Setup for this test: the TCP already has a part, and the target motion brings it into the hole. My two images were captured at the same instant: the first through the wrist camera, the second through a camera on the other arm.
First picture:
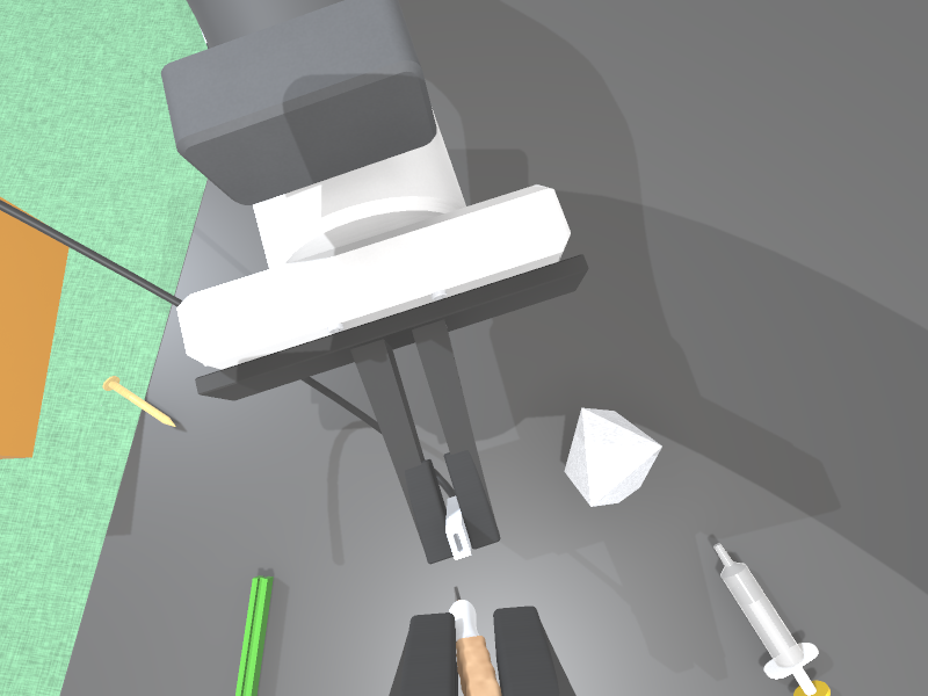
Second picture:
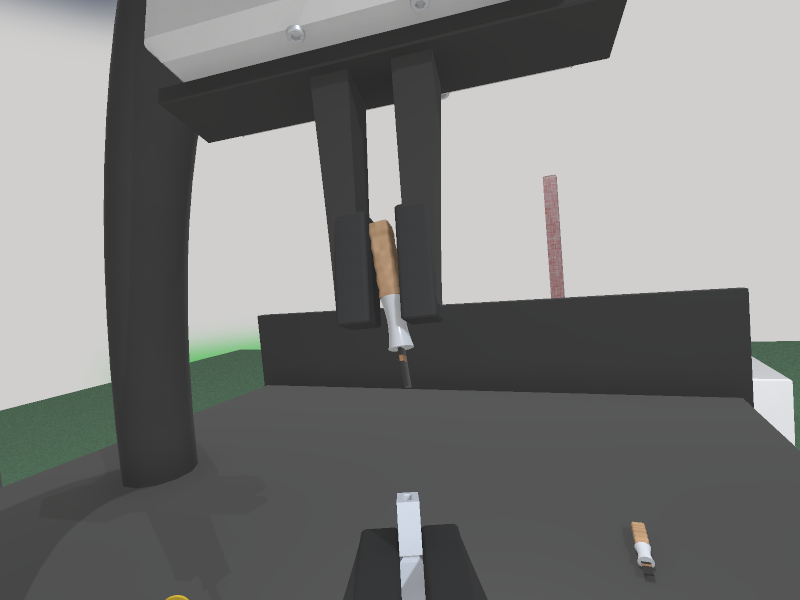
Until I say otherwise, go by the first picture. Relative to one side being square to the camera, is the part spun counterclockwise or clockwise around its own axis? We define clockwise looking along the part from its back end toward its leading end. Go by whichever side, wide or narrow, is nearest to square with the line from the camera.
clockwise

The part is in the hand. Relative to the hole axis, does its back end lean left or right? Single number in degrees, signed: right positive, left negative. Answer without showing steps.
7

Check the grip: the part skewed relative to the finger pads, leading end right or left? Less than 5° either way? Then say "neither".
left

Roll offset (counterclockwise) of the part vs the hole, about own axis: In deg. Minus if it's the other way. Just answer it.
-14

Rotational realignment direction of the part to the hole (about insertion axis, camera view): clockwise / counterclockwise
counterclockwise

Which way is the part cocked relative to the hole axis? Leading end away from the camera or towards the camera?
towards

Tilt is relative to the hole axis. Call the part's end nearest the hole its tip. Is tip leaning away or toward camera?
toward

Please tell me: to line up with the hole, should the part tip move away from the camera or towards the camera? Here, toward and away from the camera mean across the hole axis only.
towards

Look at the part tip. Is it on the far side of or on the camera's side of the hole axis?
far side
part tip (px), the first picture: [456, 595]
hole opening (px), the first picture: [458, 543]
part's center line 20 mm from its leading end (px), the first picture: [468, 644]
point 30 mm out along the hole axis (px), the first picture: [459, 589]
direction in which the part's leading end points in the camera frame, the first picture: [-0.14, -0.02, 0.99]
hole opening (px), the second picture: [407, 497]
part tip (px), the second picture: [407, 387]
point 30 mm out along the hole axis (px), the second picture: [400, 367]
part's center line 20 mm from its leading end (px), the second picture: [395, 311]
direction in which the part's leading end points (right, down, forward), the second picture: [0.17, 0.95, -0.27]
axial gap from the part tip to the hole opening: 25 mm
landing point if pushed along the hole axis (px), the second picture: [414, 493]
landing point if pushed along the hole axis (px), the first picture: [456, 555]
